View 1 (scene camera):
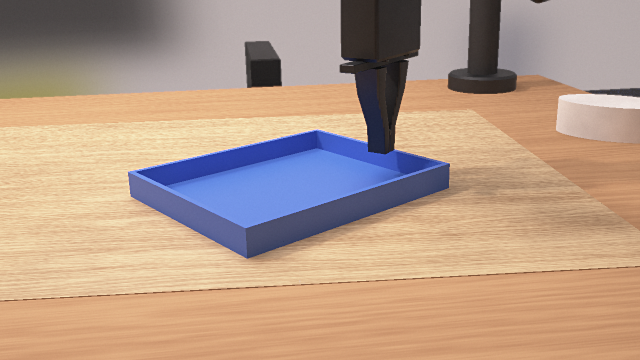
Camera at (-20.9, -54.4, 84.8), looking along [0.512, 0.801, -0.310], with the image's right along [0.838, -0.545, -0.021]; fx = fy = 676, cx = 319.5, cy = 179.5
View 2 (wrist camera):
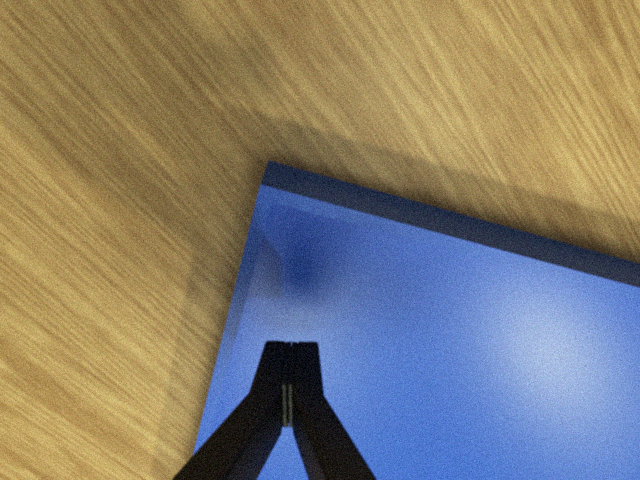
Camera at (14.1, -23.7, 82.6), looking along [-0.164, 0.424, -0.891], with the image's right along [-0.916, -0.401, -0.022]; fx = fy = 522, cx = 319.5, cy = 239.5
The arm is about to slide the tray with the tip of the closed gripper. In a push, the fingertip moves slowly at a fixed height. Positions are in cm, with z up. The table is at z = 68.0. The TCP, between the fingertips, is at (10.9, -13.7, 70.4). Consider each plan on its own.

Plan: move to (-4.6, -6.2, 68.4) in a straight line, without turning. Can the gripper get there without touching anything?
No.

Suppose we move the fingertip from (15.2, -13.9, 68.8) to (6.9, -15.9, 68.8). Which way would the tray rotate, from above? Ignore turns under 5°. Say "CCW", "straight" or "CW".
CW

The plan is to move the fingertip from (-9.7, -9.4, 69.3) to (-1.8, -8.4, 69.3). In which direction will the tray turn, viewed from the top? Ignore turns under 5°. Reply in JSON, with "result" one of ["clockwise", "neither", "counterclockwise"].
{"result": "clockwise"}
